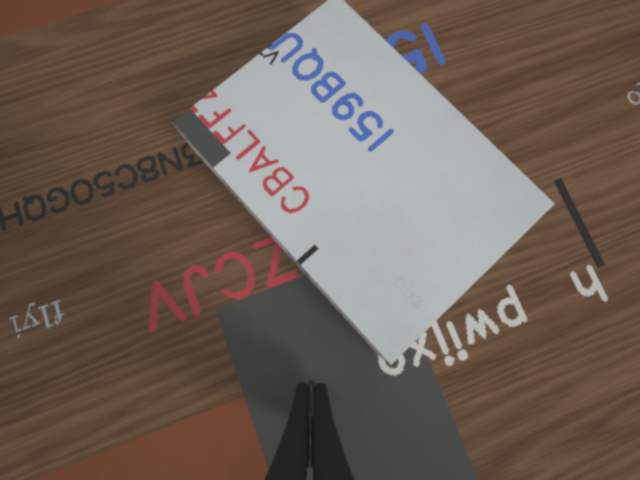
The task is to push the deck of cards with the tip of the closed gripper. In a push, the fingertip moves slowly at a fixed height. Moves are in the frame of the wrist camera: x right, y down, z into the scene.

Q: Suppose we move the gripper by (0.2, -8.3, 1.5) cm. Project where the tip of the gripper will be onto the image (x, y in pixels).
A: (318, 151)

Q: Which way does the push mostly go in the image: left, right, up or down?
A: up

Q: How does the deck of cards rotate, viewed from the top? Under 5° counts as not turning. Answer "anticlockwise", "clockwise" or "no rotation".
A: clockwise
